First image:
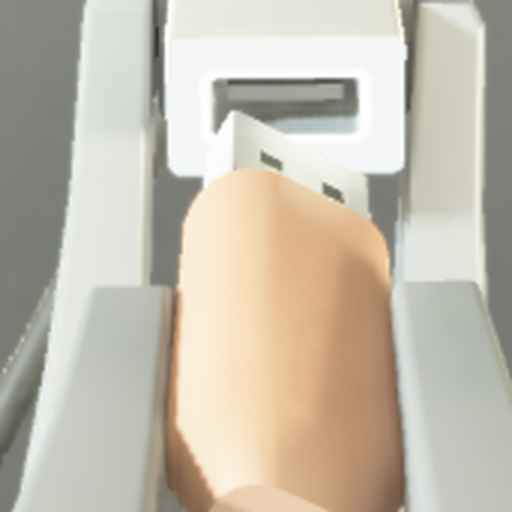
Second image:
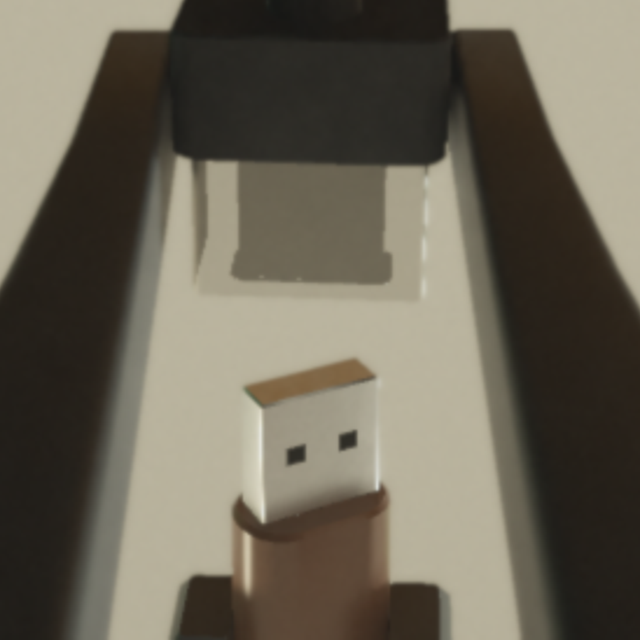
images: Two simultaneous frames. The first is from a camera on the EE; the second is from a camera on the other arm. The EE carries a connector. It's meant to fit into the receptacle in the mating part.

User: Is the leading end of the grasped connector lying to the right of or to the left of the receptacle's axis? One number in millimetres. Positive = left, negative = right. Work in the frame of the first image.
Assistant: -0.1
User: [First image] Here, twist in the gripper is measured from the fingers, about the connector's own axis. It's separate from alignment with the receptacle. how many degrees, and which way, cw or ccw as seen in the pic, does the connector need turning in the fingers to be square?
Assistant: 30.4° ccw
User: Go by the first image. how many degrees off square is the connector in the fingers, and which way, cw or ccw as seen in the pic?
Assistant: 30.4° cw
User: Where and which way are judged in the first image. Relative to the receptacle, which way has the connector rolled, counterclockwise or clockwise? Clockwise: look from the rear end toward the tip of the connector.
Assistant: clockwise
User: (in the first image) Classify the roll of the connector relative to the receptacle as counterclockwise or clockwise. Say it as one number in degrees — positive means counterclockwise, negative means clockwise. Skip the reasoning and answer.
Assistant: -30.5
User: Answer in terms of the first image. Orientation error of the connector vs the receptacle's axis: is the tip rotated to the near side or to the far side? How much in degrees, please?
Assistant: near side, 3.5°
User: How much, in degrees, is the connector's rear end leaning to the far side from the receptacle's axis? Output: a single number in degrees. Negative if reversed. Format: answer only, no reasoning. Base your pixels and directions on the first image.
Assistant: 3.5
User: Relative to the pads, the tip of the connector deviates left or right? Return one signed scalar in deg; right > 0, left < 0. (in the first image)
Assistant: 0.8
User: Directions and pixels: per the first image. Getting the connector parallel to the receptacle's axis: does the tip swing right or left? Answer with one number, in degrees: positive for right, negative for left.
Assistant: -0.8
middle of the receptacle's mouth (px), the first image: (285, 106)
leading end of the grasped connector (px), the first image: (287, 164)
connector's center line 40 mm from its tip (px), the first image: (284, 473)
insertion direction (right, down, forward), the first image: [-0.02, -0.45, 0.89]
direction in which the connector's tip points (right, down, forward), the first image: [-0.01, -0.51, 0.86]
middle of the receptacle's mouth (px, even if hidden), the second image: (312, 264)
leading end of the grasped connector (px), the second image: (310, 380)
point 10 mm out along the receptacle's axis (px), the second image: (311, 363)
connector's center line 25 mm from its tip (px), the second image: (311, 618)
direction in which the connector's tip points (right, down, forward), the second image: [0.00, -0.96, -0.26]
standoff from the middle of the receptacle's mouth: 11.8 mm
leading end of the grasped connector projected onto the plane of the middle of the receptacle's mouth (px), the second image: (311, 264)
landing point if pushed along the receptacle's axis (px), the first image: (286, 105)
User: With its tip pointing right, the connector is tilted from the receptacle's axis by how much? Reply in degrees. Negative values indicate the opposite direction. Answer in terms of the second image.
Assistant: -0.6
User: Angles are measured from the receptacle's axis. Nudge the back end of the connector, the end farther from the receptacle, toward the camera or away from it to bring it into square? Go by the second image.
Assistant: Away from it
